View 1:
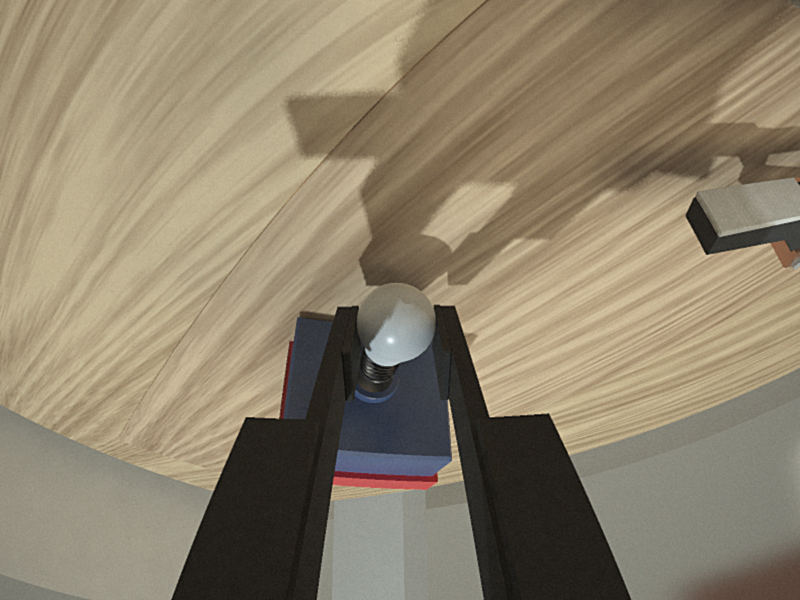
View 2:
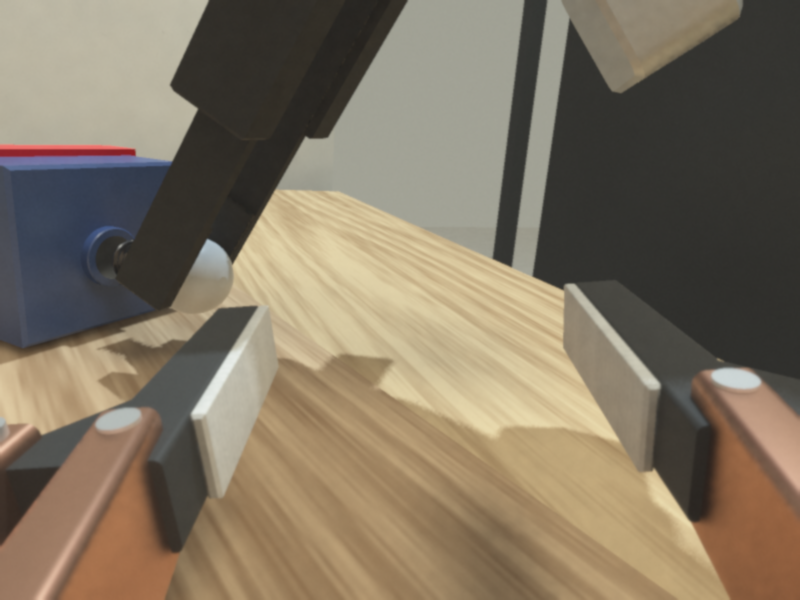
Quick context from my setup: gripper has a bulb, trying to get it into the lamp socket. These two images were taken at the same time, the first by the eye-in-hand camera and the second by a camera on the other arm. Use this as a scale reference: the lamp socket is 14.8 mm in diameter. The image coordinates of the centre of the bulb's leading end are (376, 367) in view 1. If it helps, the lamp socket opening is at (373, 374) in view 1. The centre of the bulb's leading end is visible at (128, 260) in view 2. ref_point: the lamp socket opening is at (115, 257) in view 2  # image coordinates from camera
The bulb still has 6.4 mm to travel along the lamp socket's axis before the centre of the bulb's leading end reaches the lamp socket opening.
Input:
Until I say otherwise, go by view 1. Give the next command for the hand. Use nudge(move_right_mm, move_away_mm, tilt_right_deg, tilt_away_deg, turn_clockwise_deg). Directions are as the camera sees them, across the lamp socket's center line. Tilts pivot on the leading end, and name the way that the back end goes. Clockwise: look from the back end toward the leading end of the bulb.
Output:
nudge(0.2, 0.2, 0, 0, 0)
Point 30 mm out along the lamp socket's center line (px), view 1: (392, 332)
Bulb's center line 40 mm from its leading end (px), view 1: (405, 302)
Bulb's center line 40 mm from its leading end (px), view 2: (219, 281)
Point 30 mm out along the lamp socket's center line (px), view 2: (179, 273)
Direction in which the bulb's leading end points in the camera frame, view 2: [-0.89, -0.19, 0.42]
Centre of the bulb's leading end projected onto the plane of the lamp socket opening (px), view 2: (115, 256)
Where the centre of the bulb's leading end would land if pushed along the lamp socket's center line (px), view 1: (373, 375)
